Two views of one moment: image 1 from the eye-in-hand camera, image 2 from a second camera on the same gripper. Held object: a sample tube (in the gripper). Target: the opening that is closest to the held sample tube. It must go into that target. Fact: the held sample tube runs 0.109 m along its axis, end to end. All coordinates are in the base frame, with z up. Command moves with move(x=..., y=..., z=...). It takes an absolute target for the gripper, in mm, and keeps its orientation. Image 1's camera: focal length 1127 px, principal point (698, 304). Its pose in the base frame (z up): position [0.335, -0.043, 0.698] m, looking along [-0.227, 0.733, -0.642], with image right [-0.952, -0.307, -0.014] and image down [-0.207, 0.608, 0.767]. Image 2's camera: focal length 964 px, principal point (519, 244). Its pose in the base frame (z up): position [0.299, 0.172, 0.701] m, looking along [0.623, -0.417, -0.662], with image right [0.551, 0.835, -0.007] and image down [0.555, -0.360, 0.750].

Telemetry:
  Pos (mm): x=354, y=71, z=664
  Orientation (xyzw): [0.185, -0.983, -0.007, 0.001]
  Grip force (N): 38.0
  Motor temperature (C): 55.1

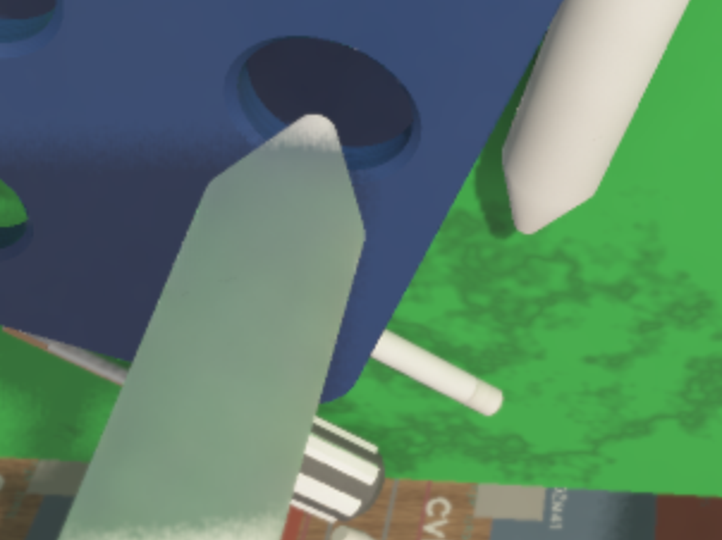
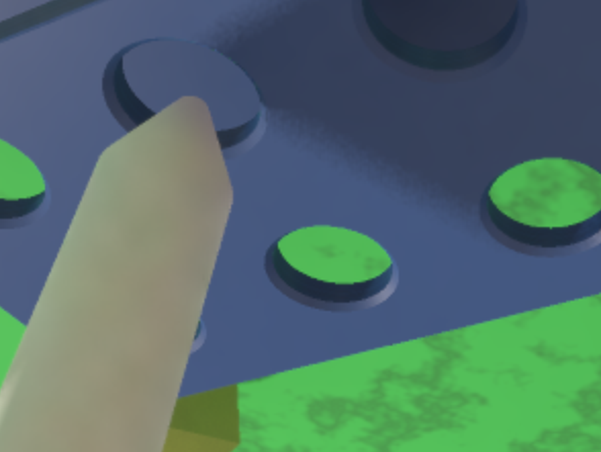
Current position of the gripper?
x=354, y=71, z=664
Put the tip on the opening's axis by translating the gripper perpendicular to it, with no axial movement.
move(x=353, y=70, z=664)
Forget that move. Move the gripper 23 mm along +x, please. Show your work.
Now at x=354, y=71, z=664
Move by x=23, y=0, z=0
x: 354 + 23 = 377
y: 71 + 0 = 71
z: 664 + 0 = 664
Final answer: move(x=377, y=71, z=664)
